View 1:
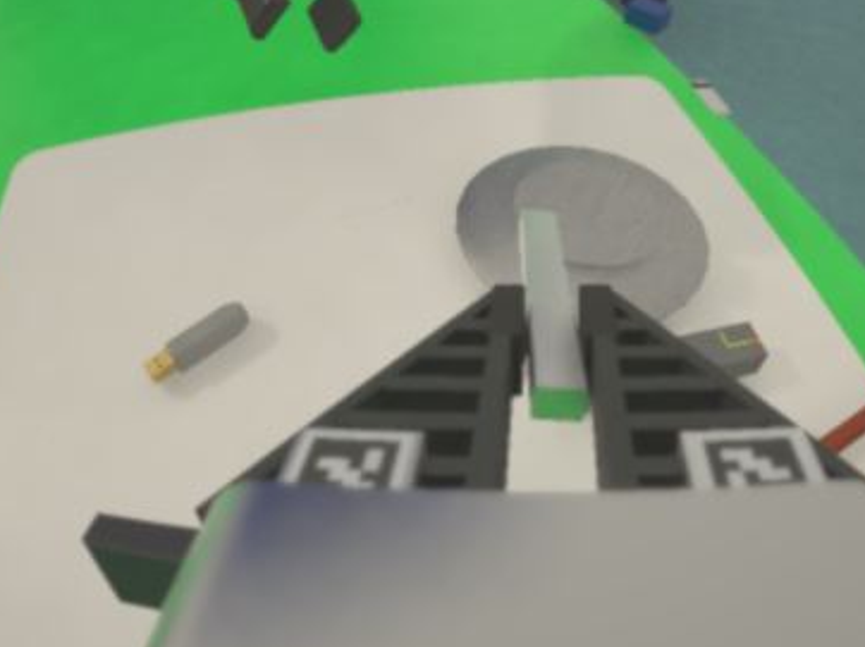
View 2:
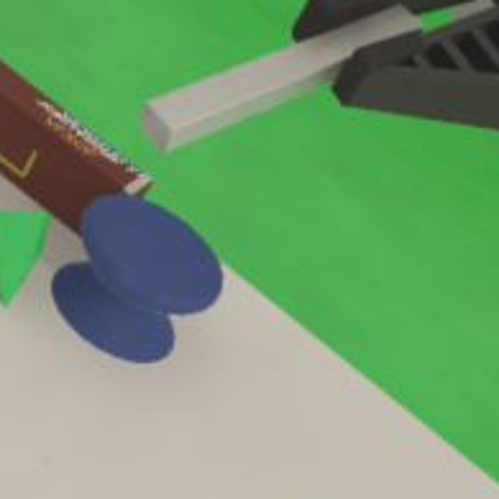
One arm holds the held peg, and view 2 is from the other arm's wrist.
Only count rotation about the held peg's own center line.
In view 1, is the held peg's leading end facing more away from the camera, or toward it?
away
